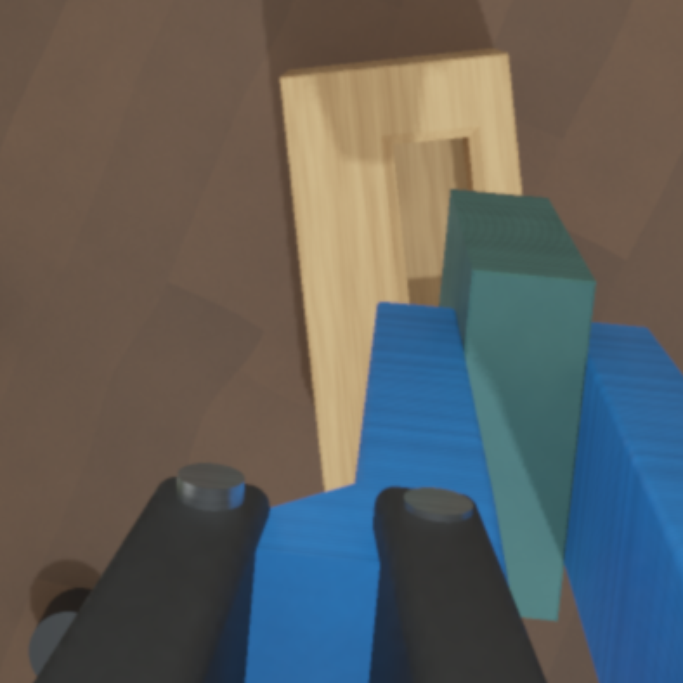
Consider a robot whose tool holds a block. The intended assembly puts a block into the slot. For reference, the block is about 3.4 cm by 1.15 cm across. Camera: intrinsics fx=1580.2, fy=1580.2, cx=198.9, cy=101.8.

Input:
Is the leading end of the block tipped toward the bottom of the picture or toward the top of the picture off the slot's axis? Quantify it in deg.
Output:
up, 4°

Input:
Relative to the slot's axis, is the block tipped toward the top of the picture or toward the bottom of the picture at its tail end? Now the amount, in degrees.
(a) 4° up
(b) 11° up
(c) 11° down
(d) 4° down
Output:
d

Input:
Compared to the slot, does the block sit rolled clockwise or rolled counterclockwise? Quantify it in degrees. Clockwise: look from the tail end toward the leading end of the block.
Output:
clockwise, 11°

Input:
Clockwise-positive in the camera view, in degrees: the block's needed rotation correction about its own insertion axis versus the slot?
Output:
-11°

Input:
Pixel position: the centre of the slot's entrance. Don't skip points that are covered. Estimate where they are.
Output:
[441, 247]

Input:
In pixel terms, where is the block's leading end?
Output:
[484, 330]

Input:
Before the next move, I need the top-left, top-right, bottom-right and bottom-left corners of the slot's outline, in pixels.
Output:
[392, 145], [469, 137], [490, 349], [414, 356]

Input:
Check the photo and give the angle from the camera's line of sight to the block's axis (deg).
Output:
17°

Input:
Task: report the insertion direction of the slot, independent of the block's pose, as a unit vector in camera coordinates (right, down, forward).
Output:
[0.11, -0.06, 0.99]

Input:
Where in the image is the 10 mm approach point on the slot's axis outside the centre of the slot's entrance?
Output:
[444, 257]

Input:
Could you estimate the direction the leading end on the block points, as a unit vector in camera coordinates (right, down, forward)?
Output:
[0.10, -0.14, 0.98]

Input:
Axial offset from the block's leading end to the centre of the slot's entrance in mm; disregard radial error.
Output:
Can't tell exactly when looking along the axis: roughly 45 to 72 mm. A side view would help.

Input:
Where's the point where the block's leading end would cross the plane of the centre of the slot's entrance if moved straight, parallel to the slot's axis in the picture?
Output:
[455, 247]
